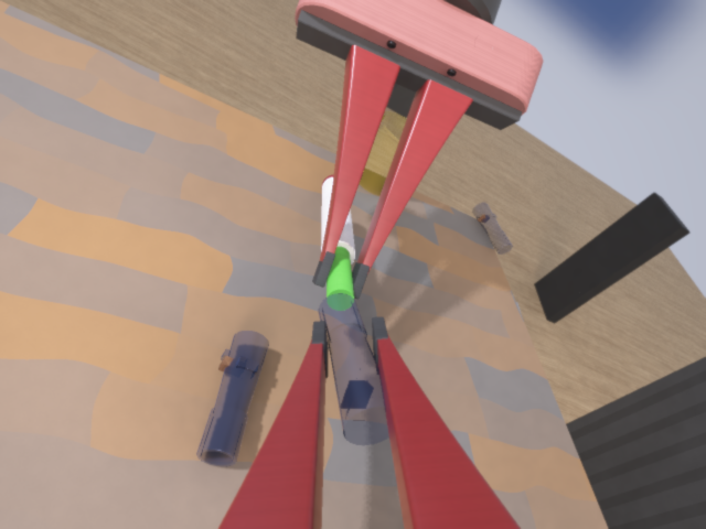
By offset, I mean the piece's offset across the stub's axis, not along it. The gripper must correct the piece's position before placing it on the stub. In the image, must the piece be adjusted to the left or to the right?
To the right

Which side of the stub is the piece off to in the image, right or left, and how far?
Left, 1.6 mm

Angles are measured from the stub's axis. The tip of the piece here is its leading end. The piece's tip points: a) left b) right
a

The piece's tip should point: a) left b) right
b

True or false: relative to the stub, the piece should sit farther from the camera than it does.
True

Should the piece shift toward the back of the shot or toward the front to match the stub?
Toward the back

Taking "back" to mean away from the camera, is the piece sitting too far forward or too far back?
too far forward
